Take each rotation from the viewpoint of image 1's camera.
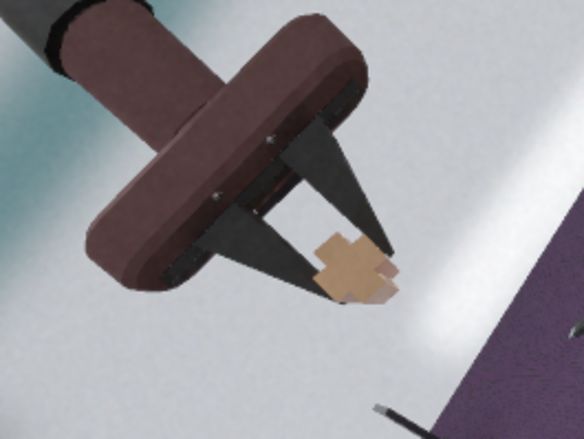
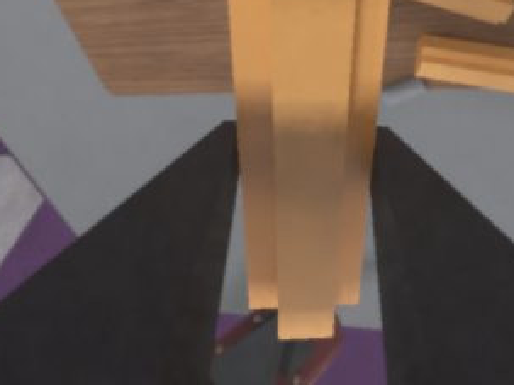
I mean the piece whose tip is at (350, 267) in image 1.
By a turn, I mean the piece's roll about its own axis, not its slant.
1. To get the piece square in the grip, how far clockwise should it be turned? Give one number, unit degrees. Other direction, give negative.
-5
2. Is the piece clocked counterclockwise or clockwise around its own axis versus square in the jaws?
clockwise
